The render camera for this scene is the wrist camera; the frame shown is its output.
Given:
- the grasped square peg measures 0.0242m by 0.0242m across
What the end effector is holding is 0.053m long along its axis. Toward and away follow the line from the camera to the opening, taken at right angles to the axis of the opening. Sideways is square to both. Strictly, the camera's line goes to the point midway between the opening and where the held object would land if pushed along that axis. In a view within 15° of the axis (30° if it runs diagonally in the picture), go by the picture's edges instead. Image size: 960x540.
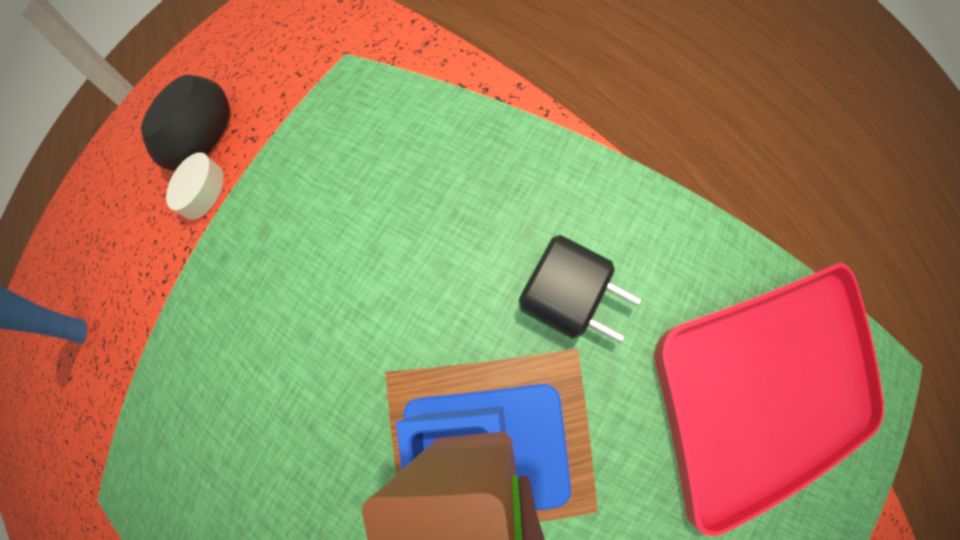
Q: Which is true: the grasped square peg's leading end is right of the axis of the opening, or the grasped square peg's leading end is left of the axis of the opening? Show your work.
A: Tip at x=475, y=472, opening at x=452, y=469
Gap along the axis ≈ 3.0 mm
Pushed straight in, it lands at x=476, y=470
Its miss has a component of 21.6 px right
Scale that way ≈ 3.26 px/mm
Offset = 21.6 / 3.26 = 6.6 mm
So: Right
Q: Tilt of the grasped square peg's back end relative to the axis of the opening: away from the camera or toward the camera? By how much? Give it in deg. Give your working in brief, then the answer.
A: If it were straight, the grasped square peg would be seen about 15° from end-on
It's seen about 18° from end-on
Its back end leans 18 - 15 = 3° away from the camera, so its tip points toward the camera
So: Away, 3°
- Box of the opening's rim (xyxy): [409, 427, 496, 506]
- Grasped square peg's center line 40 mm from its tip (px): x=451, y=528
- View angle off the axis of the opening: 16°
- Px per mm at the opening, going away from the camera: 3.0
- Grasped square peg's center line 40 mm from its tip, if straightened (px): x=453, y=518
